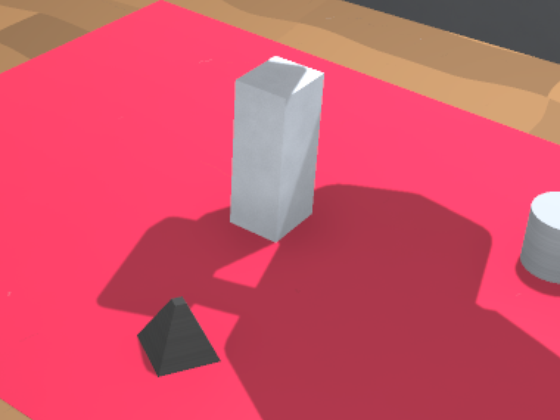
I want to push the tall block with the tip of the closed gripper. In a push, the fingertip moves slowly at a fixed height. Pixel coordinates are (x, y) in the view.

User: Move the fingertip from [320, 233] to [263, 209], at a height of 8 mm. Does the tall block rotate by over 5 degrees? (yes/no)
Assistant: yes
